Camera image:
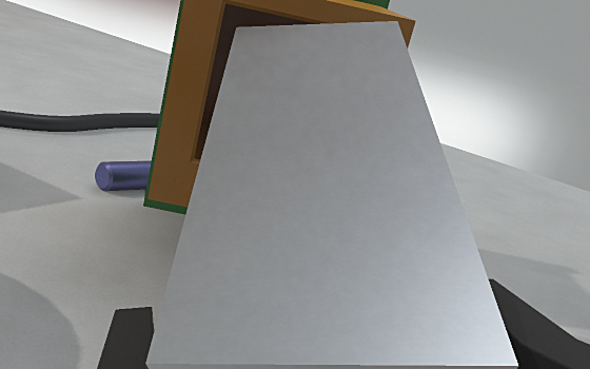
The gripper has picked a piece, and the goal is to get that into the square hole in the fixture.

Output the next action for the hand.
Tilt the piece's tail end 5° to the right and 9° toward the top of the picture, pivoting on its tip. Turn it 15° clockwise, as seen from its tail end. Move the piece 7.7 mm to the left and 1.2 mm toward the bottom of the picture. Then push it straight in.
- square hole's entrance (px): [284, 100]
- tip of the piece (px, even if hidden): [315, 100]
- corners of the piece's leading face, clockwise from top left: [241, 30], [391, 24], [384, 165], [247, 168]
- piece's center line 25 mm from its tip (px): [316, 136]
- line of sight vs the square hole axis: 11°
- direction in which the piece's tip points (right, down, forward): [0.09, -0.55, 0.83]
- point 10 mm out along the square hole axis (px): [287, 107]
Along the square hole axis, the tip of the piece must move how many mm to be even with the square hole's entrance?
Can't tell exactly when looking along the axis: roughly 2 to 26 mm. A side view would help.
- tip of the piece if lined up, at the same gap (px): [286, 105]
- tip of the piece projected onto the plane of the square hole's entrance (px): [313, 96]
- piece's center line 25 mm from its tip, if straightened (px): [326, 119]
